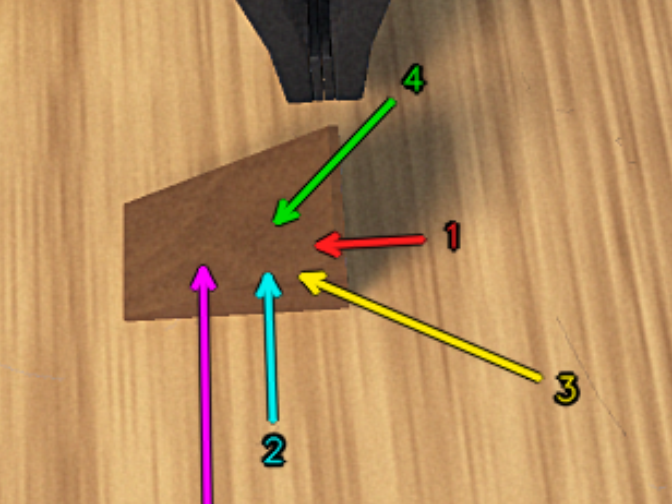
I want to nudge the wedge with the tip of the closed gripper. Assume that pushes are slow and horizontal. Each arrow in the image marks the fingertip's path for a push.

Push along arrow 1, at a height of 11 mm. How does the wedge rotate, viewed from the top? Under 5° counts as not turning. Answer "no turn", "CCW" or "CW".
no turn
